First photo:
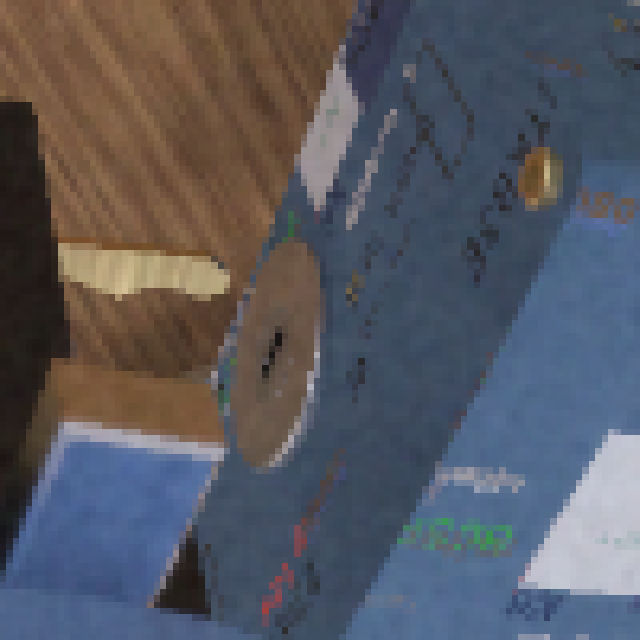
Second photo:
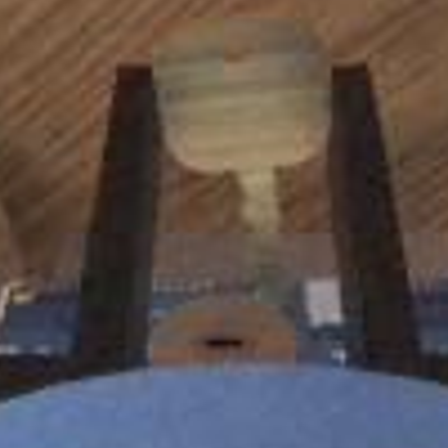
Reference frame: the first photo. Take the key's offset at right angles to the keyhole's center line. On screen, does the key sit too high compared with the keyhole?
Yes
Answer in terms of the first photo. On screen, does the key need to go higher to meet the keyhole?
No
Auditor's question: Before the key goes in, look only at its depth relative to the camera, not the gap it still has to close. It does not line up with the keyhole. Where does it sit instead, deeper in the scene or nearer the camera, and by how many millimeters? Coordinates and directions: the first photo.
Nearer the camera, 5.1 mm
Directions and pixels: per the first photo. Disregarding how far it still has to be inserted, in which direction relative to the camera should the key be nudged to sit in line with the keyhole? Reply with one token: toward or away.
away
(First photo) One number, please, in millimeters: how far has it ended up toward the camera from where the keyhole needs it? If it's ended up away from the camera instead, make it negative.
+5.1 mm
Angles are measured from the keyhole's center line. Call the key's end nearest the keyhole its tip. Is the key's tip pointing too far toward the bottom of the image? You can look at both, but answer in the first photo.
No
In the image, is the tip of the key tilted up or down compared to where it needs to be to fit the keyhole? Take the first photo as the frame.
up
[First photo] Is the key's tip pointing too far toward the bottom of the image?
No
